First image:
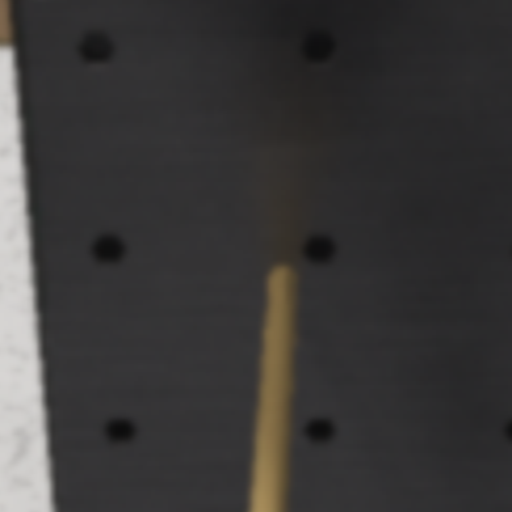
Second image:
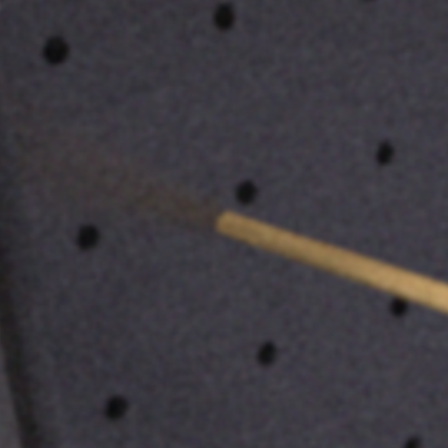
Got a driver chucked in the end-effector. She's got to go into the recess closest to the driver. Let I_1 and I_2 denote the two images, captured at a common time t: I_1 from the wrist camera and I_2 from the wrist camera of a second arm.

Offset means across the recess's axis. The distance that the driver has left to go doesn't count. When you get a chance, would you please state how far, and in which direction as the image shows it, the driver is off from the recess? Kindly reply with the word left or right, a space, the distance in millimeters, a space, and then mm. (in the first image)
left 4 mm

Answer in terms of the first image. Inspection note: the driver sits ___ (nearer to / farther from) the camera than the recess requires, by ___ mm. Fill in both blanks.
Farther from, 3 mm
